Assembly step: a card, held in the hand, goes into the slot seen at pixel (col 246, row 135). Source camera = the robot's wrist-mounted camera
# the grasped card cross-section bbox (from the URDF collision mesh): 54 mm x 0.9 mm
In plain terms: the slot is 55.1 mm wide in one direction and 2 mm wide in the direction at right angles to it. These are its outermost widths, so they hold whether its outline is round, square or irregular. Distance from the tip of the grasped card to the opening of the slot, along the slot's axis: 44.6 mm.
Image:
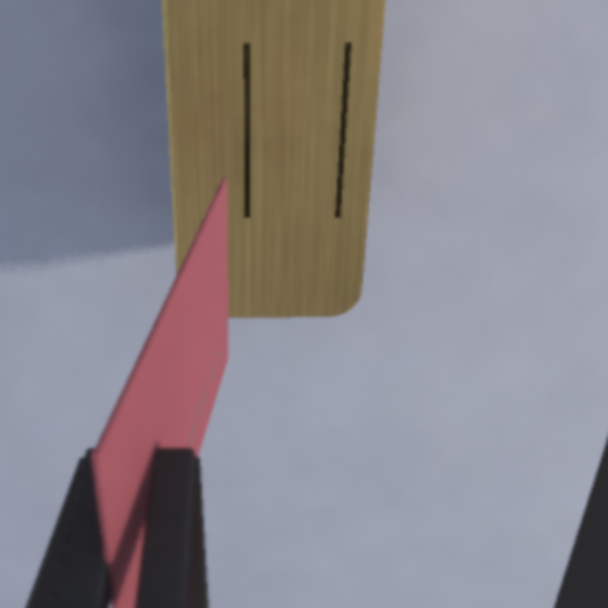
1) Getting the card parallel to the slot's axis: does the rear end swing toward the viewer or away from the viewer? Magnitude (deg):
1° toward
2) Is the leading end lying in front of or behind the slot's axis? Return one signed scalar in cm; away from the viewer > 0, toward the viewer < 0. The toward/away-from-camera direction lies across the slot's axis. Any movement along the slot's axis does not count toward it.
1.93
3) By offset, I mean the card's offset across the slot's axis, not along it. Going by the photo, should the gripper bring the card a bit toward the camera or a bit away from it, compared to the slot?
A bit toward the camera, 19.3 mm.
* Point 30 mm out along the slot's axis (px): (248, 178)
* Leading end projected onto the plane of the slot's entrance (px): (228, 194)
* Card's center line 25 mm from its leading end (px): (203, 334)
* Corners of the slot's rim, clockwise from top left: (243, 44), (250, 44), (250, 216), (243, 216)
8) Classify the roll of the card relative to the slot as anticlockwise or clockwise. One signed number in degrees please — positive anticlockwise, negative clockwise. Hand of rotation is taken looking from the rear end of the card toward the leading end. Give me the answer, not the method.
0
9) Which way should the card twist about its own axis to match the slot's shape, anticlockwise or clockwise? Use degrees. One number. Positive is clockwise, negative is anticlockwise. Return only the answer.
0
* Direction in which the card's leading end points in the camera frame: [0.19, -0.46, 0.87]
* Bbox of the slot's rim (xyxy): [243, 44, 250, 216]
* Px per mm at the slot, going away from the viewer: 3.2
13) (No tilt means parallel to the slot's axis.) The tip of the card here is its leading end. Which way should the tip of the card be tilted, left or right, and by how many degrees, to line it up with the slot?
Left, 11 degrees
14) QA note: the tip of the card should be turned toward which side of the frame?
Left
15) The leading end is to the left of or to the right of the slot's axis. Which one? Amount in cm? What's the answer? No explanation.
0.55 cm left
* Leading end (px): (226, 272)
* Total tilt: 11°
